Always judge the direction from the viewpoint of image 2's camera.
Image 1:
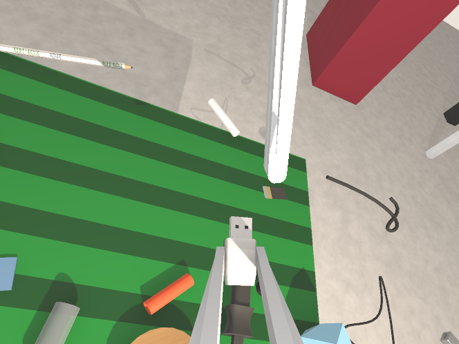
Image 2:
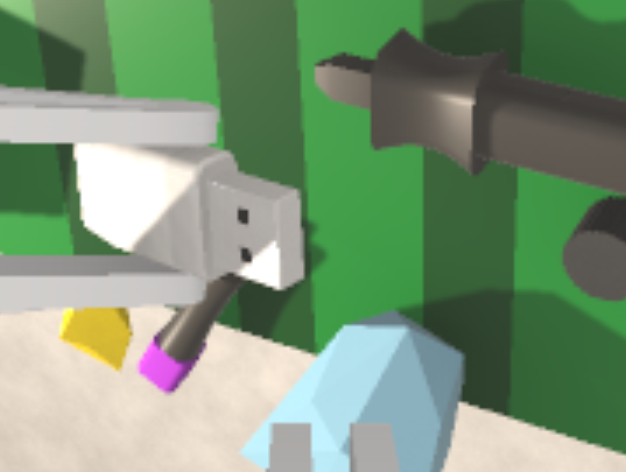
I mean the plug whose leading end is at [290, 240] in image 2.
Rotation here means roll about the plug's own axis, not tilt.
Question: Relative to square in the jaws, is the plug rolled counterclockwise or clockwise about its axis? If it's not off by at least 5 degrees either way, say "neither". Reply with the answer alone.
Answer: counterclockwise
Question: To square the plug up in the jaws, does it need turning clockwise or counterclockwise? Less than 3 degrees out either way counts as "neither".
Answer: clockwise
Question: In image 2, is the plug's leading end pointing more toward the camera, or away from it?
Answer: toward
